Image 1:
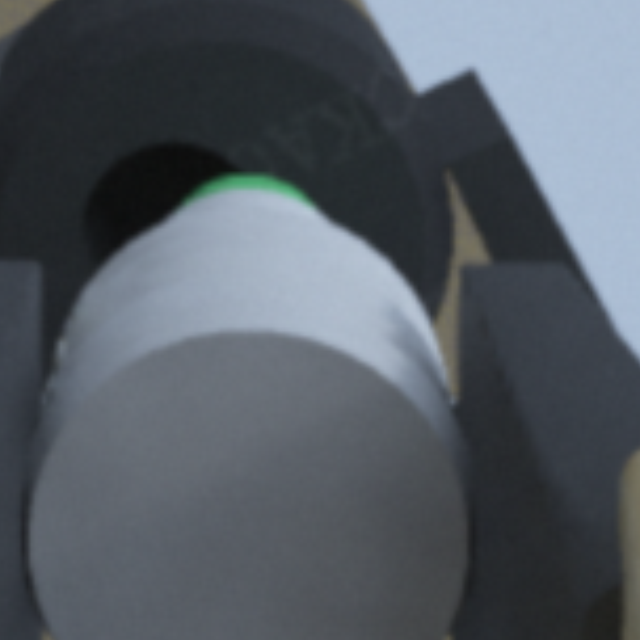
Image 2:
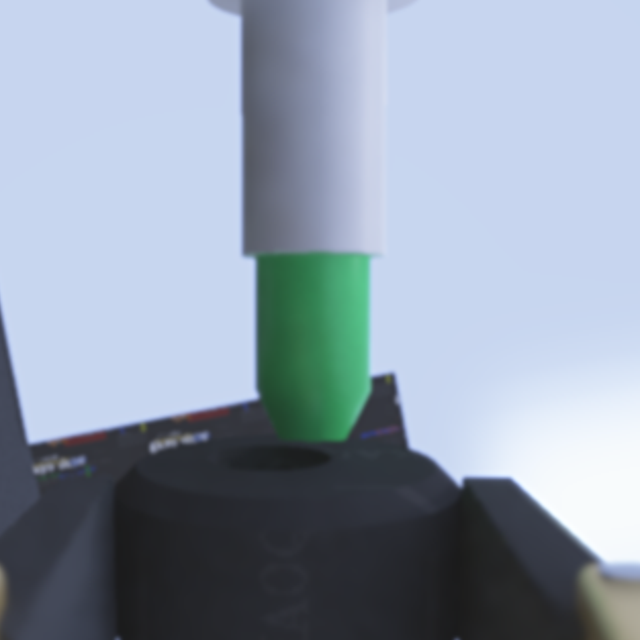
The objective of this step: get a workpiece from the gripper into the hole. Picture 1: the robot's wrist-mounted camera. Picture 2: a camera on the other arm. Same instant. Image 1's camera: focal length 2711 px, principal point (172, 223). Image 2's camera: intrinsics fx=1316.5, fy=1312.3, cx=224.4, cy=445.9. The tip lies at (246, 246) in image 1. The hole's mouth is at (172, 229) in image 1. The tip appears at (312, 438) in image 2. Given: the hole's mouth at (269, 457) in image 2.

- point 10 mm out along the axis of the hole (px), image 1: (176, 270)
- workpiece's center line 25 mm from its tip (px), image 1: (247, 319)
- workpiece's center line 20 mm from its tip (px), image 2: (312, 250)
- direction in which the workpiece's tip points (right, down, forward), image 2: [0.00, 1.00, 0.07]
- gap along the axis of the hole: 2.7 mm
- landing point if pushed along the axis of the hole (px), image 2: (312, 463)
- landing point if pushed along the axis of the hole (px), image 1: (244, 236)

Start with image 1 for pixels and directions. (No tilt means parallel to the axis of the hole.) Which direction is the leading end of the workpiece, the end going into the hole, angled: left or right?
right

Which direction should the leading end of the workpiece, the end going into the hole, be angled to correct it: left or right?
left

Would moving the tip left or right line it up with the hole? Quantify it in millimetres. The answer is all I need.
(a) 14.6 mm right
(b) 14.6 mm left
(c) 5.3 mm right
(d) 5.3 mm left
d

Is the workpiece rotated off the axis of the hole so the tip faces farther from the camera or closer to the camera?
farther

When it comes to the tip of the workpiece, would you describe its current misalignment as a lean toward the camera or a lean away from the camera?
Away

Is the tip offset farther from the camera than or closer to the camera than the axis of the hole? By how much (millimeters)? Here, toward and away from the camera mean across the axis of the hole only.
1.3 mm farther

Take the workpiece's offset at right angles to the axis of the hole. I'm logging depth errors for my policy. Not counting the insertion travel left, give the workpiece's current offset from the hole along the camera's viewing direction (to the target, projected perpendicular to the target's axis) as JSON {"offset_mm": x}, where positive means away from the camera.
{"offset_mm": 1.3}
